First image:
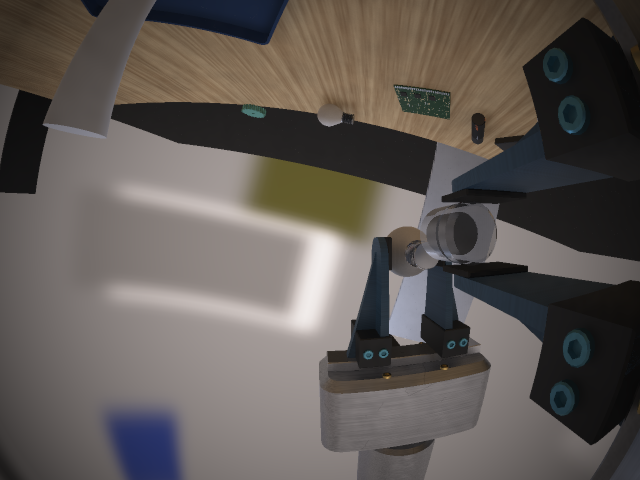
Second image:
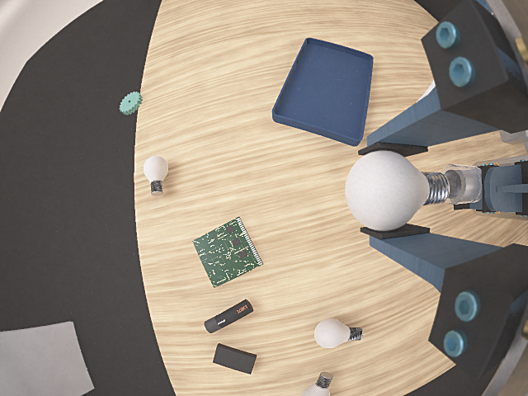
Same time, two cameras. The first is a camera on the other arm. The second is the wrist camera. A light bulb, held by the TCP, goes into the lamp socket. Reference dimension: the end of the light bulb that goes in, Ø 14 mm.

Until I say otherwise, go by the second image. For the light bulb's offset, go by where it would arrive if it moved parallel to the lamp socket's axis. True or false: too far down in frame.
True
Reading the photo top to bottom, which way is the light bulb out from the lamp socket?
Toward the bottom
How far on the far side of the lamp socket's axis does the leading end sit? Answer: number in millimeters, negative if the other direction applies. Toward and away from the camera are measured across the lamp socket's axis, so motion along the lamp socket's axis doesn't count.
-10.0
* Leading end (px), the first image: [427, 255]
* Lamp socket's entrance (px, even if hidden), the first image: [443, 233]
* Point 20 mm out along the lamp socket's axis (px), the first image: [424, 234]
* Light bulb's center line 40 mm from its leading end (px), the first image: [402, 250]
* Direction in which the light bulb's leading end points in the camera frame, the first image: [-0.01, 0.01, -1.00]
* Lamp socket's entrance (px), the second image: [451, 184]
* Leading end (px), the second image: [439, 187]
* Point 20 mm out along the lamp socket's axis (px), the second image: [426, 184]
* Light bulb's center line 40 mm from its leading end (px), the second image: [363, 191]
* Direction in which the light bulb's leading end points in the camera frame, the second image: [1.00, -0.05, 0.03]
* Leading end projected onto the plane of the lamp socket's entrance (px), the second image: [465, 187]
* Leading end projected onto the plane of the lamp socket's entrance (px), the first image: [447, 258]
